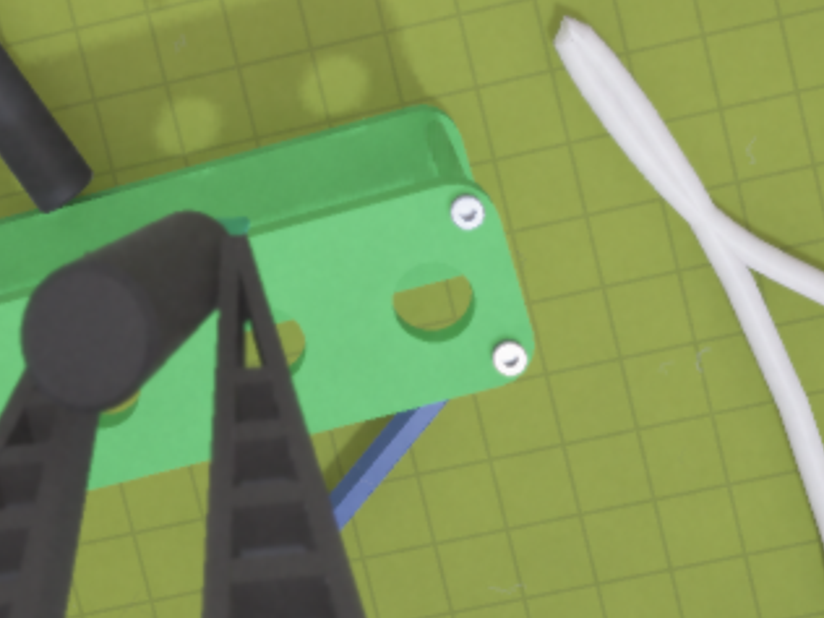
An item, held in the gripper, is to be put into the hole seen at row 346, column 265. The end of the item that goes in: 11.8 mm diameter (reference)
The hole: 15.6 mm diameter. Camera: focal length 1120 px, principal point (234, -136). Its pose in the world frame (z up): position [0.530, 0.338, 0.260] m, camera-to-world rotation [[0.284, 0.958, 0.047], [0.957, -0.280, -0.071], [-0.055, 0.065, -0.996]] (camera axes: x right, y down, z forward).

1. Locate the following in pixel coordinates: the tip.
(243, 223)
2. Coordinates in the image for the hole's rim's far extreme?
(261, 385)
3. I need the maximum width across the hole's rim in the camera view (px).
82
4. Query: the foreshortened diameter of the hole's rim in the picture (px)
78
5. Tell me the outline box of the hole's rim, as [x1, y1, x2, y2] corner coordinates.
[224, 307, 305, 385]
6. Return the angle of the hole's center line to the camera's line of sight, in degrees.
27
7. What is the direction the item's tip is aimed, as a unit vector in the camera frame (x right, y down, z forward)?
[0.17, 0.19, 0.97]
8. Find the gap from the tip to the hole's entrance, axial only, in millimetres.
1.5
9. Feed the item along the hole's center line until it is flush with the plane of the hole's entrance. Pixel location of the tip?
(244, 219)
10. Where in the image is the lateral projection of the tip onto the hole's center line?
(265, 350)
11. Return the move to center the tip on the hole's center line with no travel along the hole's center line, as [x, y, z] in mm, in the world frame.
[24.6, -3.1, 0.0]
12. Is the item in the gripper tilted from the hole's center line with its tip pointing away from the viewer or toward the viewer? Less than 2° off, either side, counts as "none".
Away
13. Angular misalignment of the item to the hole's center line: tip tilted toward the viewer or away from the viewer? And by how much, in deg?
14° away
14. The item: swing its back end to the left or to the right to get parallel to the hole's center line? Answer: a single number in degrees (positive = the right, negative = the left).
8
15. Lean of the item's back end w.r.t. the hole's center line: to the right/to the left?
Left
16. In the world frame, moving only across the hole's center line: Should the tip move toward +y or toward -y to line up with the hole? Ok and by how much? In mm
3.1 mm -y
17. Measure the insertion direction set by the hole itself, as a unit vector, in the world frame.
[0.00, 0.00, -1.00]
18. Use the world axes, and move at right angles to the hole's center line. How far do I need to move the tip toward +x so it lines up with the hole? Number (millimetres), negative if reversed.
24.6
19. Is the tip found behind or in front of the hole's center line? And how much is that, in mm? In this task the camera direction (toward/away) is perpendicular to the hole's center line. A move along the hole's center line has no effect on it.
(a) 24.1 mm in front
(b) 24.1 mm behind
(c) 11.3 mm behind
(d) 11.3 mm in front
a
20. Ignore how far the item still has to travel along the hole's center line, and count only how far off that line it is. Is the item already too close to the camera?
Yes
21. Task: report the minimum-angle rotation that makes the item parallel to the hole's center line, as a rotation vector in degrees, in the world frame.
[-2, 16, 0]
